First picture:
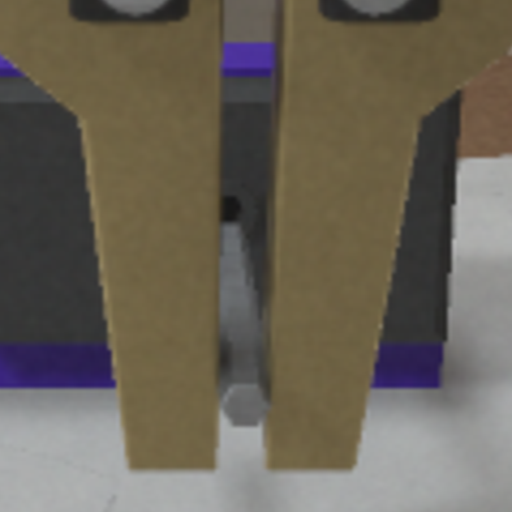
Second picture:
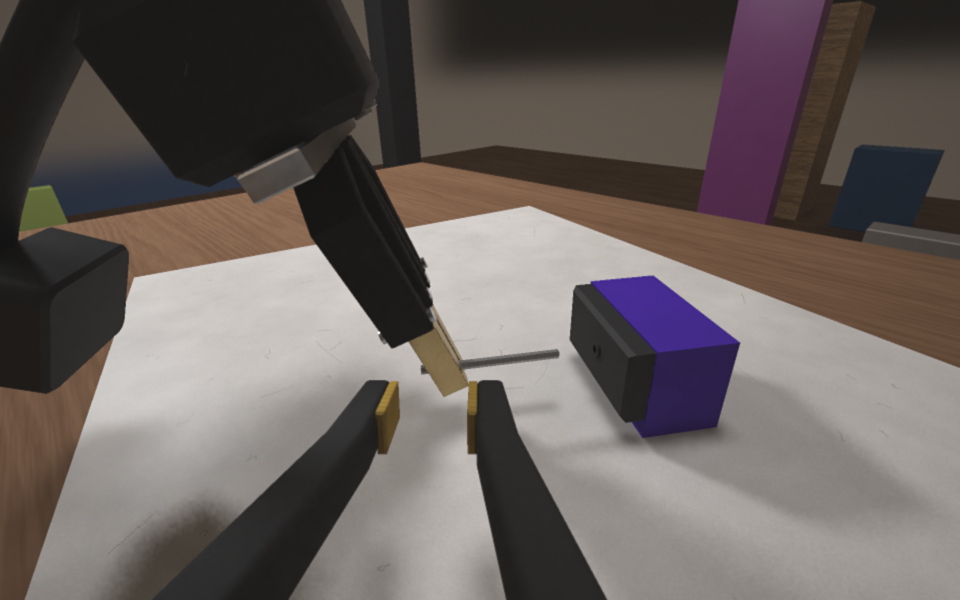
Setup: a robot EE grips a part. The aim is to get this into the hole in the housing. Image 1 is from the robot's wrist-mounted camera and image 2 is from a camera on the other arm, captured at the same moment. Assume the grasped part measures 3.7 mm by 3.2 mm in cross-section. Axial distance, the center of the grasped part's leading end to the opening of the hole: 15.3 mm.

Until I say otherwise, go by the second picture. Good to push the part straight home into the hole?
Yes. It's lined up and straight, so guide it straight in.
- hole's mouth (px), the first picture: [226, 211]
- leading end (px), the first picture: [229, 239]
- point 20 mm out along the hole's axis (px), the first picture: [230, 249]
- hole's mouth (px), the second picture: [594, 349]
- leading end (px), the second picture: [558, 353]
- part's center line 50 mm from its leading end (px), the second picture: [433, 368]
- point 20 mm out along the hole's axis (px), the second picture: [547, 354]
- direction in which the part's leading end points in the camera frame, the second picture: [0.99, -0.10, 0.14]
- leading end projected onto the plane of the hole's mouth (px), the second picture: [594, 349]
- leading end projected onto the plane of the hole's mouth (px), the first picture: [226, 211]
